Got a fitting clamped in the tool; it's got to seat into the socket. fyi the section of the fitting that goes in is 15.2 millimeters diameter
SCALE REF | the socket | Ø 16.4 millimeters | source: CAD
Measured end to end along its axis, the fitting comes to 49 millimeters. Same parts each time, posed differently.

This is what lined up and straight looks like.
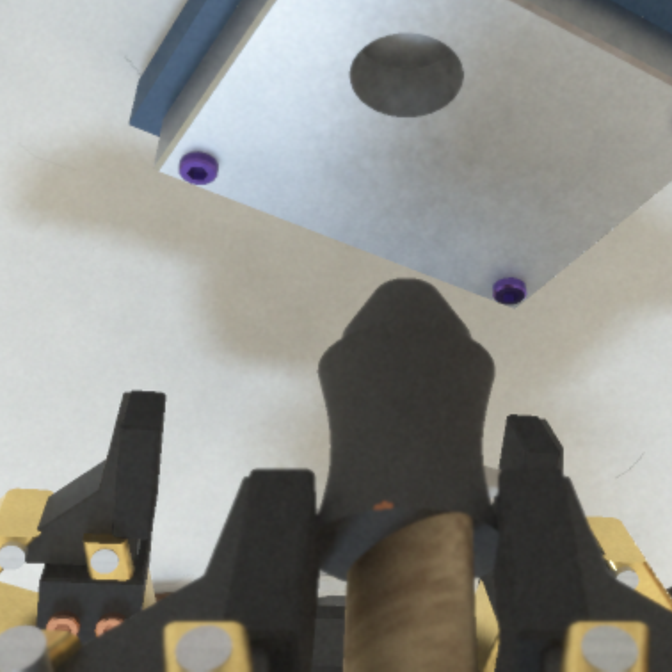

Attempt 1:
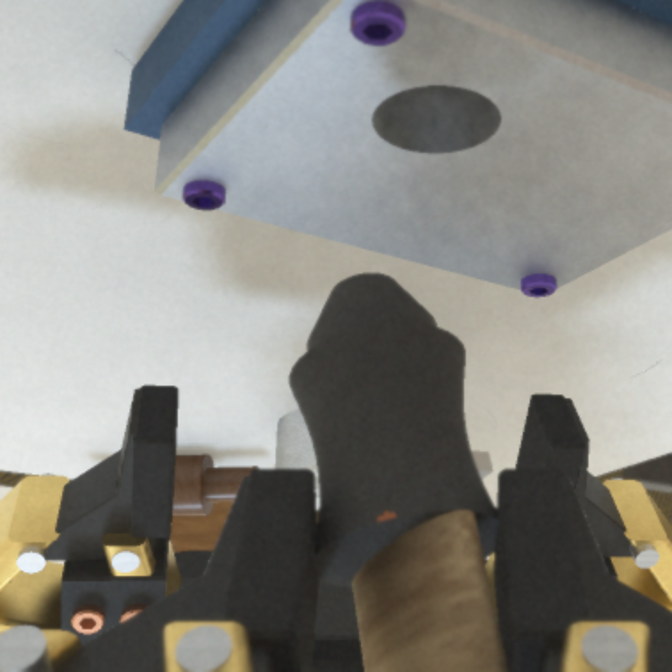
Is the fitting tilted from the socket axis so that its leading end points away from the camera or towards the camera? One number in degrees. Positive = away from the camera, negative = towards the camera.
9.6
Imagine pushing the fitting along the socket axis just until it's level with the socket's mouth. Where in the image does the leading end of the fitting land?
[367, 129]
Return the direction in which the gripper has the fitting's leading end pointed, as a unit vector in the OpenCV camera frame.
[-0.17, -0.79, 0.59]

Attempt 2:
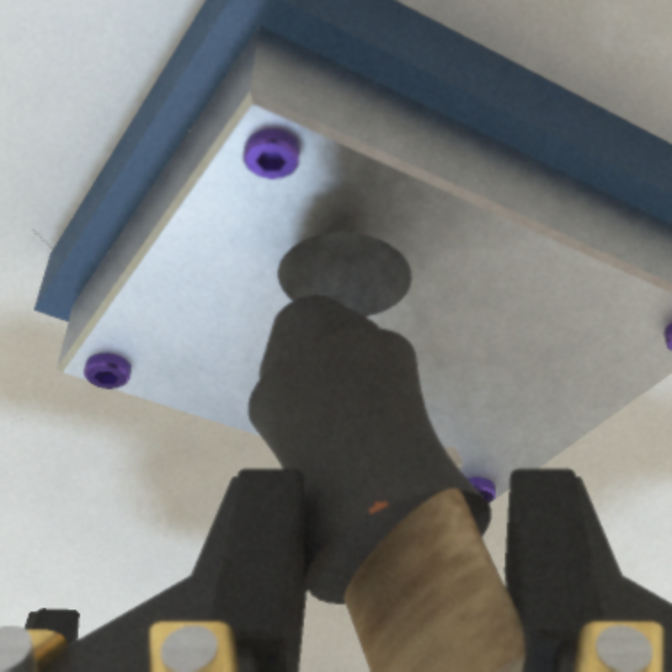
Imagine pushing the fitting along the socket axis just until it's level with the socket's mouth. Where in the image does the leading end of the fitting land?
[307, 287]
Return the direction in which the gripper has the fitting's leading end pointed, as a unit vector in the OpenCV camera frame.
[-0.36, -0.68, 0.64]

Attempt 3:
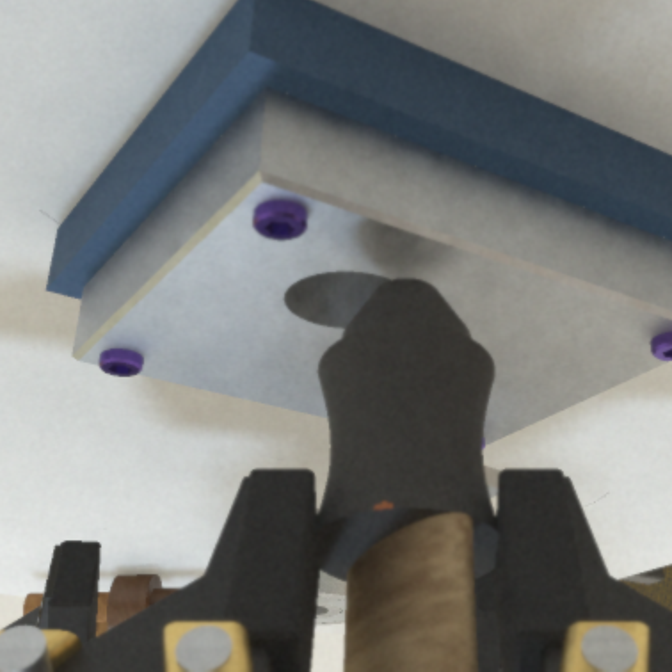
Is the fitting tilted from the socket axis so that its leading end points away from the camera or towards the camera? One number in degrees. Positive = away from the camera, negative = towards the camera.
9.4
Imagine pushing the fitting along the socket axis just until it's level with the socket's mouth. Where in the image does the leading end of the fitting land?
[406, 277]
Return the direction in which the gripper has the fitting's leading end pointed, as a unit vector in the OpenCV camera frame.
[0.00, -0.76, 0.65]

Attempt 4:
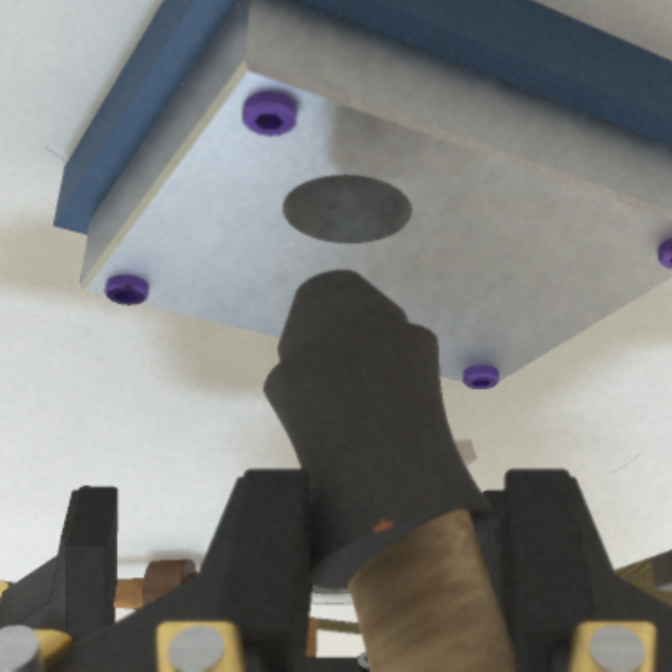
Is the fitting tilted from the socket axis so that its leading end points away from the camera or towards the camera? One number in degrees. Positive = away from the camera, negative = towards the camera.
1.4
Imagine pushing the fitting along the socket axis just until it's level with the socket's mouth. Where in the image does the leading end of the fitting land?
[332, 194]
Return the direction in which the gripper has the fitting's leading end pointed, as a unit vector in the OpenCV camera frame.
[-0.28, -0.81, 0.51]

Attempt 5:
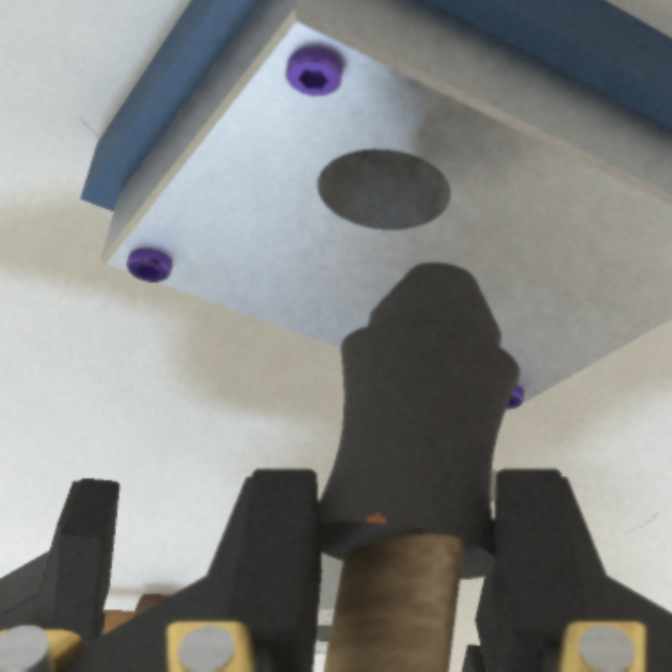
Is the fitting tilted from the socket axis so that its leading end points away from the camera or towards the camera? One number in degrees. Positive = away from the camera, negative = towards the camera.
-5.1
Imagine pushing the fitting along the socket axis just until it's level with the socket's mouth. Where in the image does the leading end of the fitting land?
[447, 202]
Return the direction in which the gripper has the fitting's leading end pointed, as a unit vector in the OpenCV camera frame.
[0.15, -0.84, 0.51]

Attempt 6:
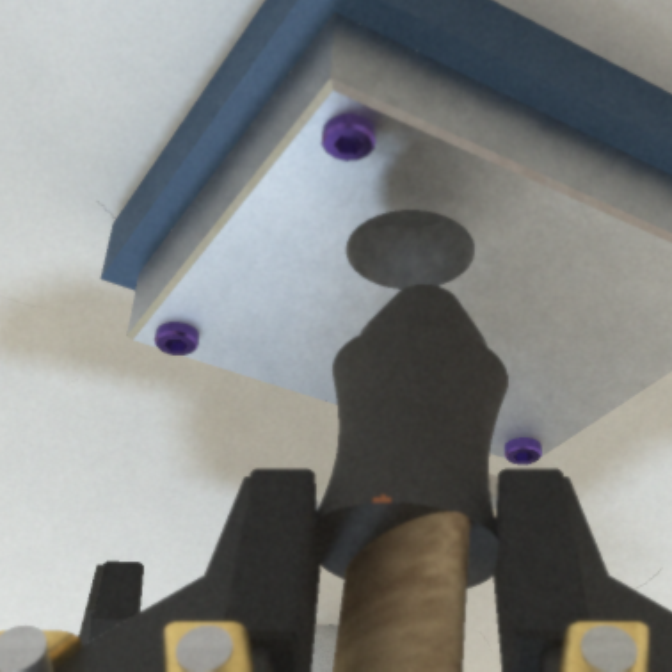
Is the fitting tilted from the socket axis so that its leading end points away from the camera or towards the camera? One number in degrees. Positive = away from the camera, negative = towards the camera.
2.7
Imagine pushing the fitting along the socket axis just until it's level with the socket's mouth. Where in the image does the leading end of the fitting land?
[425, 249]
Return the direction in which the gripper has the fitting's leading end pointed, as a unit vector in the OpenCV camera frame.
[0.08, -0.73, 0.68]

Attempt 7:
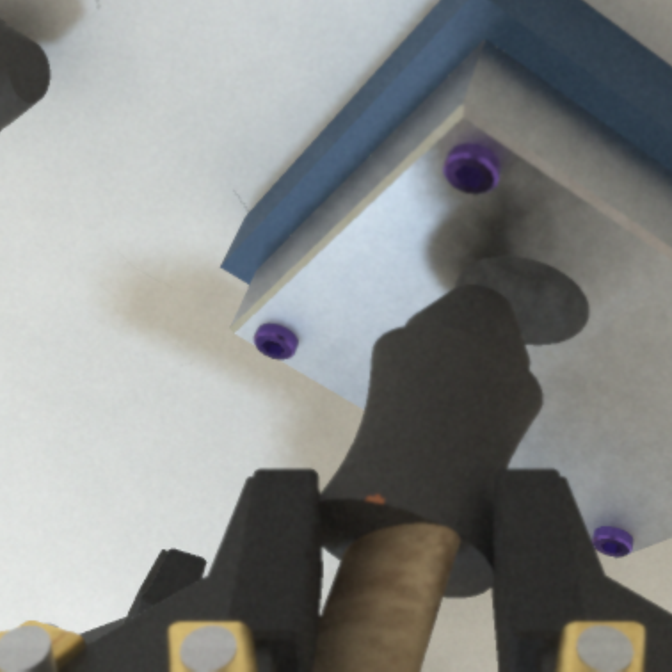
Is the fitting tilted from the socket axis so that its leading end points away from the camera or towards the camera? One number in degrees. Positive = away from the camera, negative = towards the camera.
-3.3
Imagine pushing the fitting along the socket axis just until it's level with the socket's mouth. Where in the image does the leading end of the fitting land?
[484, 294]
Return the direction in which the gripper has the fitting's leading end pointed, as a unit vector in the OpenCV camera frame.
[0.31, -0.73, 0.61]
